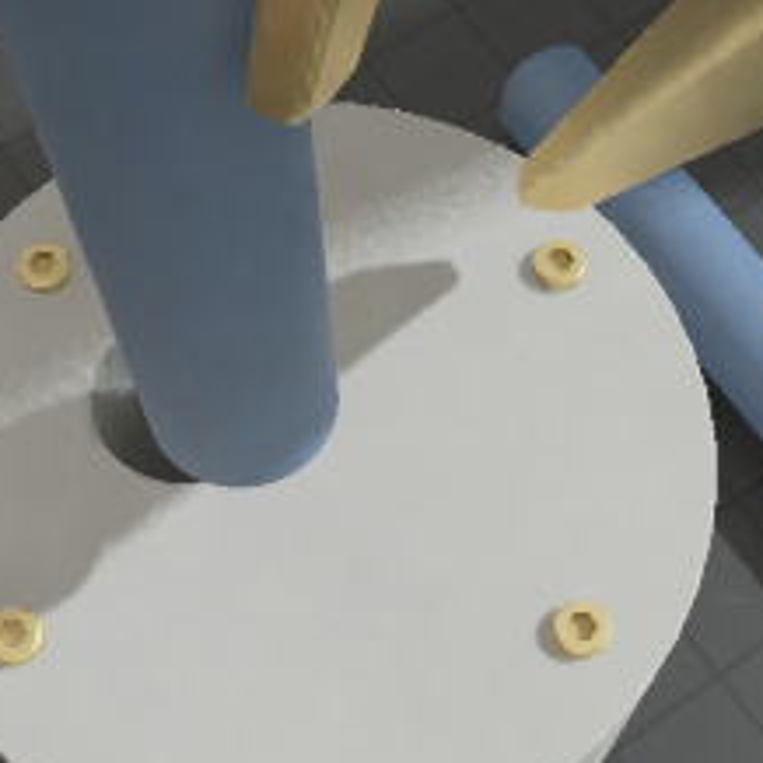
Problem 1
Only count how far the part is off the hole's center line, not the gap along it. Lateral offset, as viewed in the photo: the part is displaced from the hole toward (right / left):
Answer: Right
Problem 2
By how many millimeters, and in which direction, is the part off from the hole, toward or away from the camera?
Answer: 12.2 mm toward the camera
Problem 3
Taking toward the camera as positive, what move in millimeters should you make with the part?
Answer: -12.2 mm
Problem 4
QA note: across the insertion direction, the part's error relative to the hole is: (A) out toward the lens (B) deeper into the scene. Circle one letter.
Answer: A
